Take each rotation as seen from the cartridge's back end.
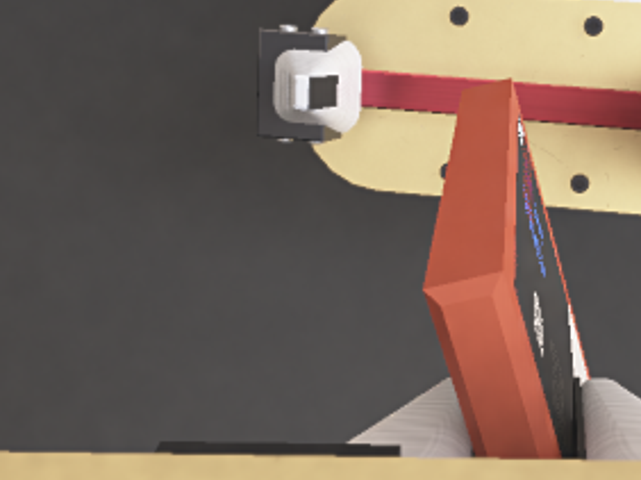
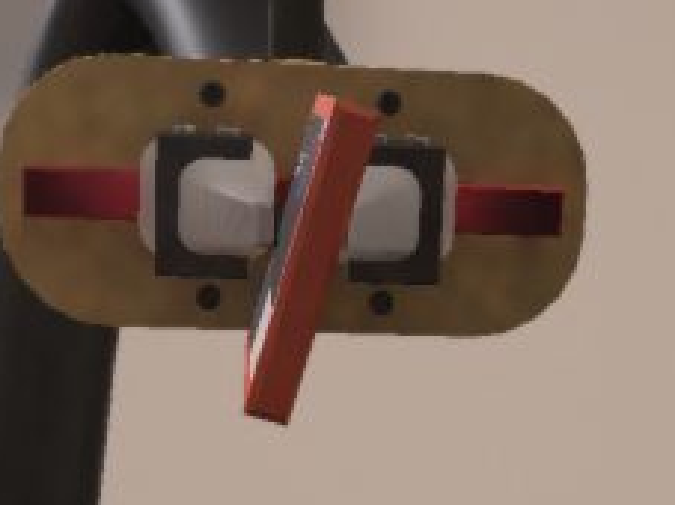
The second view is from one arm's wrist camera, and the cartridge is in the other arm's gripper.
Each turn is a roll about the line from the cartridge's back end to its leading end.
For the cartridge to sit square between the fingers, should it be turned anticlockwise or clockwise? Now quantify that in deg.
15° clockwise
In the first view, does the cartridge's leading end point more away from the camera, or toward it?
away
